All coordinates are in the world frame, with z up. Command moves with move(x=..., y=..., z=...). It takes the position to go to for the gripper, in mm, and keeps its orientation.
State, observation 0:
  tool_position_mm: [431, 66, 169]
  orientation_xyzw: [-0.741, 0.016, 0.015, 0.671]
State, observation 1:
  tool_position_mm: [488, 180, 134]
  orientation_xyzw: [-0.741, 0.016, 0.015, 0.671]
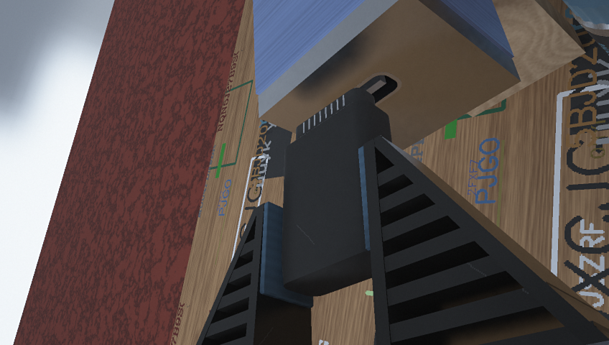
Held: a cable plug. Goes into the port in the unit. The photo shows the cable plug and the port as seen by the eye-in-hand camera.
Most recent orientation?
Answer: [-0.741, 0.016, 0.015, 0.671]

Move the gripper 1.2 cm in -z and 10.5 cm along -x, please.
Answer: move(x=383, y=180, z=122)

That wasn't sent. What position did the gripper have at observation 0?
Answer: [431, 66, 169]
